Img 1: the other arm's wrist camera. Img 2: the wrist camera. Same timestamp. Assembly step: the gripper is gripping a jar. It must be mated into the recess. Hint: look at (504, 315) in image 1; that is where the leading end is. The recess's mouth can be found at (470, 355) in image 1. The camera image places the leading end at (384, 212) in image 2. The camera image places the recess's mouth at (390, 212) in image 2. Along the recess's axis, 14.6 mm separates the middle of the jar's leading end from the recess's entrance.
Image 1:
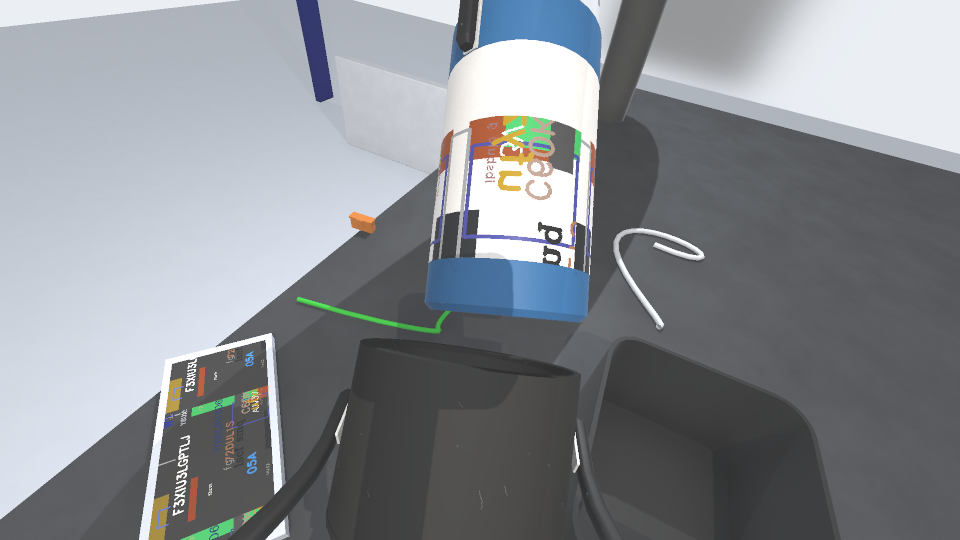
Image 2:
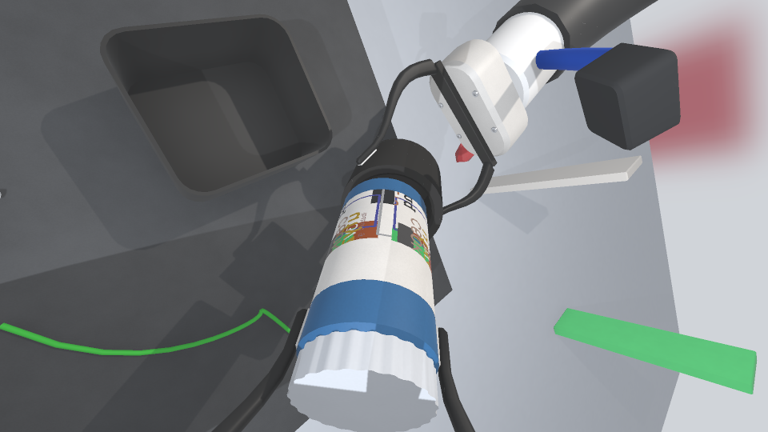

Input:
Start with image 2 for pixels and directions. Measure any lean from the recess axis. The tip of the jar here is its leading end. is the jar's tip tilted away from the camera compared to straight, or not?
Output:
no
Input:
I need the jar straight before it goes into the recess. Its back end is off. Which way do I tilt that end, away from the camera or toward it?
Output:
Toward the camera.
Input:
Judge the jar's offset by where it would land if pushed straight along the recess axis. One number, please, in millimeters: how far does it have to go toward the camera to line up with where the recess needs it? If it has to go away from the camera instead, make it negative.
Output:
-9 mm
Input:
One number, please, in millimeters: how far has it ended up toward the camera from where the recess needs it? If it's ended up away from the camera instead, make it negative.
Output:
+9 mm
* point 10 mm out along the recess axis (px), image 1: (475, 325)
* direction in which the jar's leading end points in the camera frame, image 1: [-0.09, 0.99, -0.12]
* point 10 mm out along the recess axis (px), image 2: (389, 220)
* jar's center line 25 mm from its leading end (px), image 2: (381, 238)
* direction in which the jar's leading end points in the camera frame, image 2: [0.07, -0.59, 0.80]
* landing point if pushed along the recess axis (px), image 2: (387, 201)
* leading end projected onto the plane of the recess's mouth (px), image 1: (497, 360)
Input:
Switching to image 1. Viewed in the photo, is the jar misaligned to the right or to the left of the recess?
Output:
Right
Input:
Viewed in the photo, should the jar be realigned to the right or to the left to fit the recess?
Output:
Left
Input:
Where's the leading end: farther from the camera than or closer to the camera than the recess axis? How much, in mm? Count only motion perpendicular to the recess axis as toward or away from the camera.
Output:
3 mm closer
